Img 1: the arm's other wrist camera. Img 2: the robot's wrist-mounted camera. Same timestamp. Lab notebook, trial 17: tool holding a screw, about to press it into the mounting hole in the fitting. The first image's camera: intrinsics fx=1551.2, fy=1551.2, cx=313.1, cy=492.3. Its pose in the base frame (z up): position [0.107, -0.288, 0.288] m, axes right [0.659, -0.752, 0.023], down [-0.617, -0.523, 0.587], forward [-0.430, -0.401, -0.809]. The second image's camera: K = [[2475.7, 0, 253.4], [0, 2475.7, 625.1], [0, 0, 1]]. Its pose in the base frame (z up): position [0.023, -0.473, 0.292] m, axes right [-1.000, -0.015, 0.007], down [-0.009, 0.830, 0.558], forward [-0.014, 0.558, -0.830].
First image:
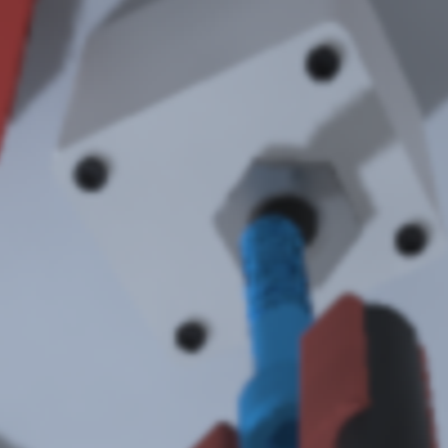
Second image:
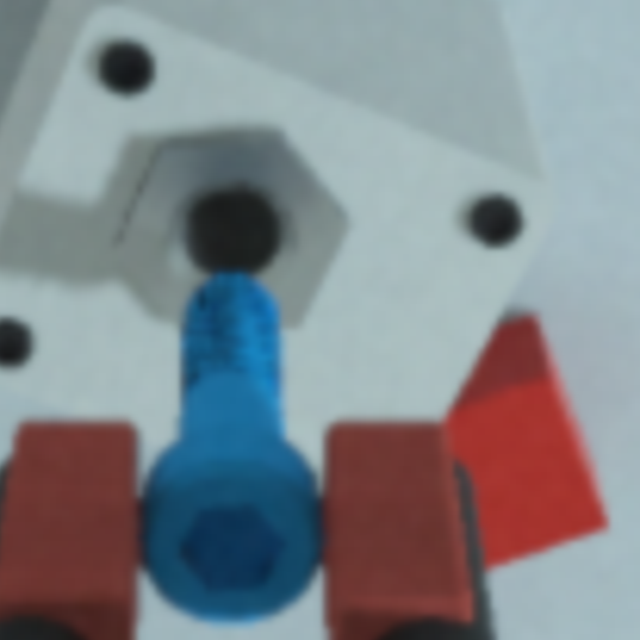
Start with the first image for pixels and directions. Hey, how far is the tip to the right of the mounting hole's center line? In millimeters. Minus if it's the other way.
-2.8

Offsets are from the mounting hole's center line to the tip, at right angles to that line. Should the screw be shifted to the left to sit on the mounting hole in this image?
No
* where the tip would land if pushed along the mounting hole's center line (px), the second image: (231, 274)
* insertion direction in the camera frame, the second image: [-0.01, -0.56, 0.83]

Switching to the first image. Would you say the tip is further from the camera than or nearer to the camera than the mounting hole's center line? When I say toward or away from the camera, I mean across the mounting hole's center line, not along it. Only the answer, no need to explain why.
nearer
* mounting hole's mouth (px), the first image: (288, 229)
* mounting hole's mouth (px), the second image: (231, 241)
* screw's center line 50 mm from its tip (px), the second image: (231, 540)
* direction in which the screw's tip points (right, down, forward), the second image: [-0.01, -0.48, 0.88]
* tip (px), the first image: (270, 243)
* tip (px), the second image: (231, 318)
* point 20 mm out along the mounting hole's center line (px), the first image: (289, 288)
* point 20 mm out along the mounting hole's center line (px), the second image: (231, 330)
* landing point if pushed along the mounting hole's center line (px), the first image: (270, 215)

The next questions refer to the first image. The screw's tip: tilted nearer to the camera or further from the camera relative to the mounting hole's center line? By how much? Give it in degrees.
nearer, 4 degrees

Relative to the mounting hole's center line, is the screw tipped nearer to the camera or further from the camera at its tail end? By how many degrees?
further, 4 degrees
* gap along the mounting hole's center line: 9.8 mm

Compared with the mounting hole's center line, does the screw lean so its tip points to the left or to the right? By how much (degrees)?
left, 4 degrees

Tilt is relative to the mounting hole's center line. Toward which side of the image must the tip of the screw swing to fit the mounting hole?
Right

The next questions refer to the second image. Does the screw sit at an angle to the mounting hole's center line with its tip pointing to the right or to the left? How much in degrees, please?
0 degrees
